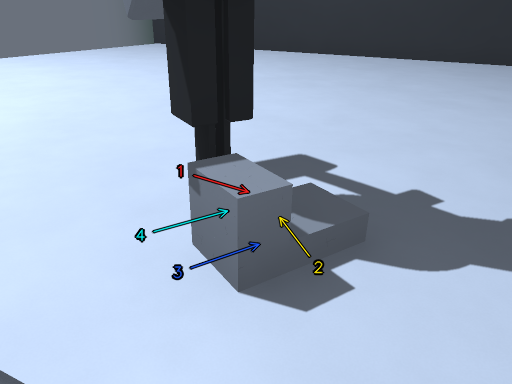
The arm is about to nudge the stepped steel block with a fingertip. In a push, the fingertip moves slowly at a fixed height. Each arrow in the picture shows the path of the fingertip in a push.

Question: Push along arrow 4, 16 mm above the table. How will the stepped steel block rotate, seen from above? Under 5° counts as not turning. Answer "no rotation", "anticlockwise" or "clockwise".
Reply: clockwise
